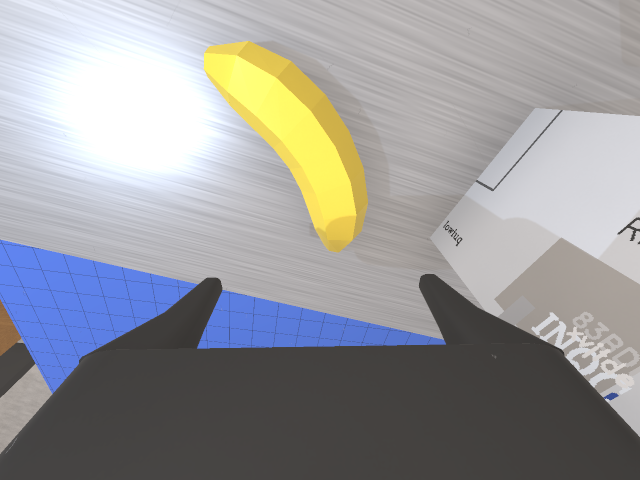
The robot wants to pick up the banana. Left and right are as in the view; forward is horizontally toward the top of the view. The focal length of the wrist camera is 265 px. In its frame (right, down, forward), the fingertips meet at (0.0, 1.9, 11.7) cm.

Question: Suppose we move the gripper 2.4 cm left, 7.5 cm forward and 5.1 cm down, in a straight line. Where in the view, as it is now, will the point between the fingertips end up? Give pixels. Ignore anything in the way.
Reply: (268, 88)

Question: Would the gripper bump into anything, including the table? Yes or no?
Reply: No
